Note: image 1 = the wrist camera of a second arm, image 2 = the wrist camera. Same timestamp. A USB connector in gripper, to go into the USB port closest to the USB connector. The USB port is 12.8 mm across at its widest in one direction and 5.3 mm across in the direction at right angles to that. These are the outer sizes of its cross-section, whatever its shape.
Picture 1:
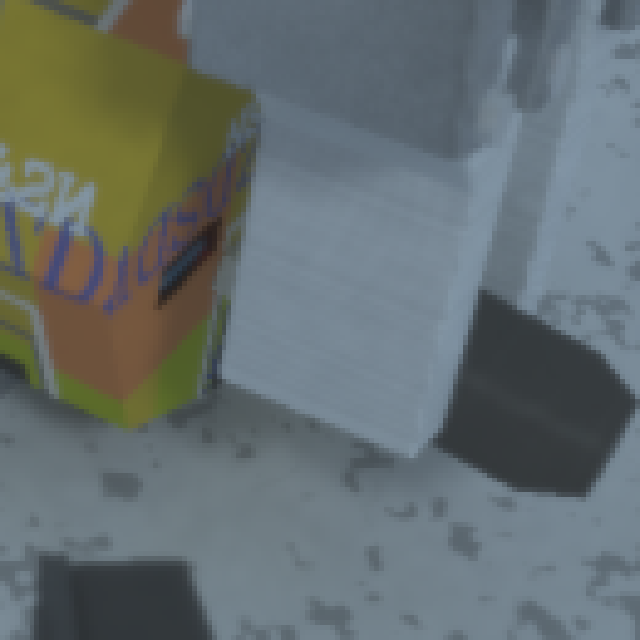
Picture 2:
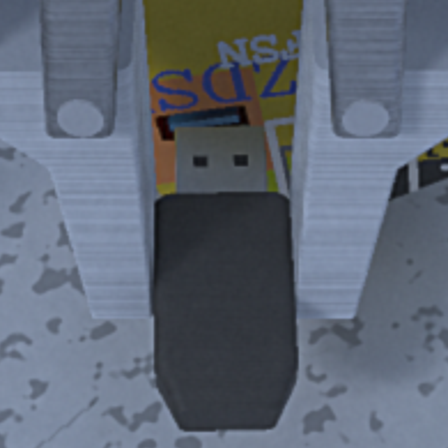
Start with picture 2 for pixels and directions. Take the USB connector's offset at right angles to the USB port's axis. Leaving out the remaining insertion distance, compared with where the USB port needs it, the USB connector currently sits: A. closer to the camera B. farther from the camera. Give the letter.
A
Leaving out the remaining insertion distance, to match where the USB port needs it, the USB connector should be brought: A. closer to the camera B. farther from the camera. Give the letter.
B
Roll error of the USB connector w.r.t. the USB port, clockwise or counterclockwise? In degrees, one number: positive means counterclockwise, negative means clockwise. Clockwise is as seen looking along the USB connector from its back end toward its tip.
-10
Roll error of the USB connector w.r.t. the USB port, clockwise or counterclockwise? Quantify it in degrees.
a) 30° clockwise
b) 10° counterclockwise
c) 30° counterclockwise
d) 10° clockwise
d
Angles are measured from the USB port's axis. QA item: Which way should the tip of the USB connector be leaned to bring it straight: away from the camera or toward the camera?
The tip should be leaned 4° away from the camera.
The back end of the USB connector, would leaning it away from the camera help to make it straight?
No
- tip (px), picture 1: (241, 250)
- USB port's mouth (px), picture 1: (189, 261)
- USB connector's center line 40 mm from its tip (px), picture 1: (598, 441)
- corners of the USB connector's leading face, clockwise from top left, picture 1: (222, 251), (272, 211), (259, 249), (208, 289)
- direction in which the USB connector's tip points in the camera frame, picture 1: [-0.79, -0.46, 0.41]
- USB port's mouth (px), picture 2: (202, 123)
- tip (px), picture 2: (219, 135)
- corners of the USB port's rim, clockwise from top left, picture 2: (153, 116), (245, 104), (251, 130), (162, 141)
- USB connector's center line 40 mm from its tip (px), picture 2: (227, 408)
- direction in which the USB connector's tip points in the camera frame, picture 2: [-0.02, -0.92, 0.39]
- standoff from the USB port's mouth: 4 mm
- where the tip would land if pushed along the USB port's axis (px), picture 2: (219, 111)
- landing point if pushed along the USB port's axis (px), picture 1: (204, 233)
